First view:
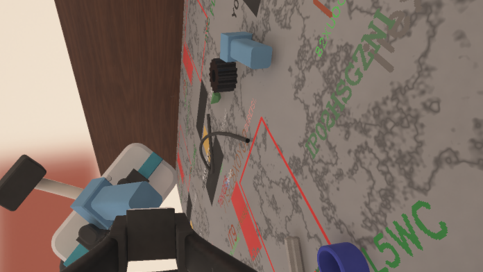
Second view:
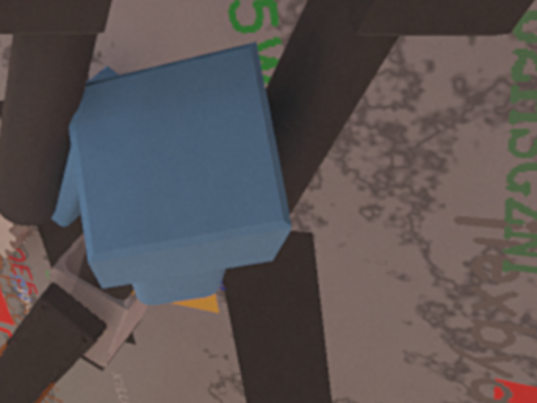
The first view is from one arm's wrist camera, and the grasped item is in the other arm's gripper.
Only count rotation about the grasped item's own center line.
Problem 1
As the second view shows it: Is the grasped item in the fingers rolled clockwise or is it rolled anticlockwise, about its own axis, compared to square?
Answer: Anticlockwise
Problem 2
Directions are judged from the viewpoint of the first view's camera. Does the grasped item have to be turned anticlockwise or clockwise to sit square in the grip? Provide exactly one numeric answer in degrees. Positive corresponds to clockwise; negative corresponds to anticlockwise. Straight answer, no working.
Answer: -5.1
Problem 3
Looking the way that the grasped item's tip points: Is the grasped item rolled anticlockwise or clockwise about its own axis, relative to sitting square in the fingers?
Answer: Anticlockwise
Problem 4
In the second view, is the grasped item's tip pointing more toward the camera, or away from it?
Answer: Away
